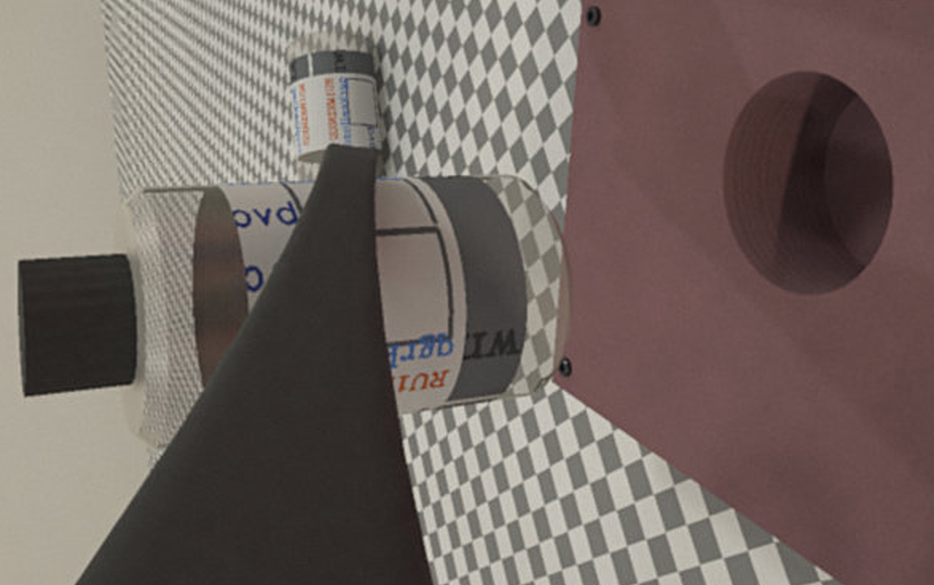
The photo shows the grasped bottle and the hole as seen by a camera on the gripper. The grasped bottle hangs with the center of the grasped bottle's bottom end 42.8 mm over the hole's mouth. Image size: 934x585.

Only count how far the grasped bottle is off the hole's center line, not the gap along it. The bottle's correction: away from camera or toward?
Toward the camera.
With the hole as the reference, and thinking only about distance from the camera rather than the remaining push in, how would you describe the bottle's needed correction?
Closer to the camera
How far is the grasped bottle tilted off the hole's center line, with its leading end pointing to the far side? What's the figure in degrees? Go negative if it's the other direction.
0
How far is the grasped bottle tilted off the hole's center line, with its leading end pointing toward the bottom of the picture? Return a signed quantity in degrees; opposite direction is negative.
0
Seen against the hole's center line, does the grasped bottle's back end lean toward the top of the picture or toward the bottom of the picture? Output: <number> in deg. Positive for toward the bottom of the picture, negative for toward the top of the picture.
0
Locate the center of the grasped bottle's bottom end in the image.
(520, 283)
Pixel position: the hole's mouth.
(799, 183)
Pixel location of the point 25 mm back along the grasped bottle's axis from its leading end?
(360, 297)
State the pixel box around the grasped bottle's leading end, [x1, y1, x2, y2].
[476, 187, 573, 380]
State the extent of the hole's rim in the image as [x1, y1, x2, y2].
[722, 71, 893, 294]
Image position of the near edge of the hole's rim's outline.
(892, 172)
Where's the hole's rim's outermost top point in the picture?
(789, 72)
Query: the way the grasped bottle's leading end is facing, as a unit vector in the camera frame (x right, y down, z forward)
[0.90, -0.03, 0.43]
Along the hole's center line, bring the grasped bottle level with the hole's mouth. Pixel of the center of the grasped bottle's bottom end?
(747, 264)
